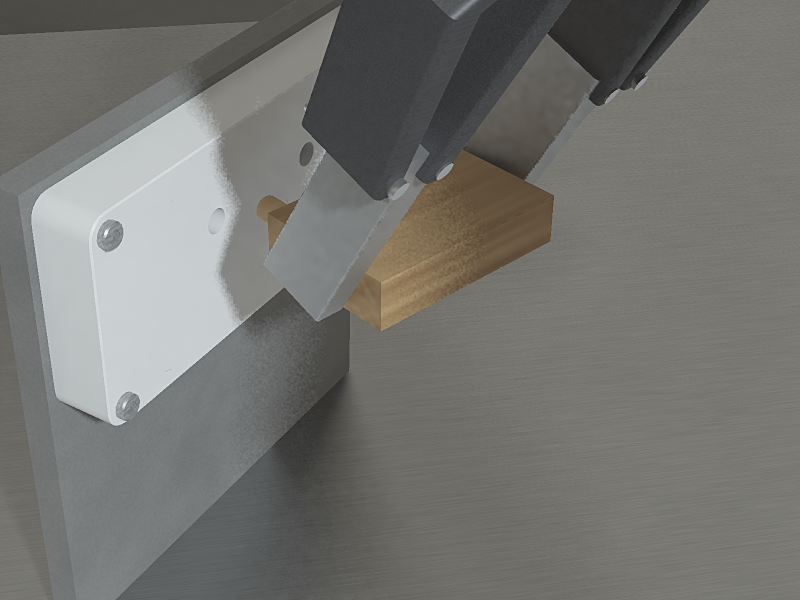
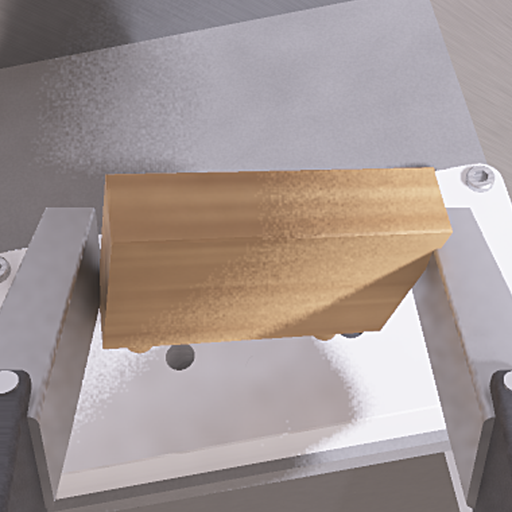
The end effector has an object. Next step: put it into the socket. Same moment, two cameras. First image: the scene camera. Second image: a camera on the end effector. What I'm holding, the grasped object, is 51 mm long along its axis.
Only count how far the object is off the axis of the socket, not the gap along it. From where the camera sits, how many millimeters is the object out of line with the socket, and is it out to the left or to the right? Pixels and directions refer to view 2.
6.5 mm, to the left
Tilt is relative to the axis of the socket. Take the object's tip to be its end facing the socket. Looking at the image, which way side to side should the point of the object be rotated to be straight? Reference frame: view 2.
Right
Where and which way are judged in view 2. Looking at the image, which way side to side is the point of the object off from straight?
Left
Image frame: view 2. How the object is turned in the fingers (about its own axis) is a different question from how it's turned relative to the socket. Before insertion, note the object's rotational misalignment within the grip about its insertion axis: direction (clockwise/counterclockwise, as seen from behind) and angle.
Counterclockwise, 9°
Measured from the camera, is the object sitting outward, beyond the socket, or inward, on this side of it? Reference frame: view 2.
Inward
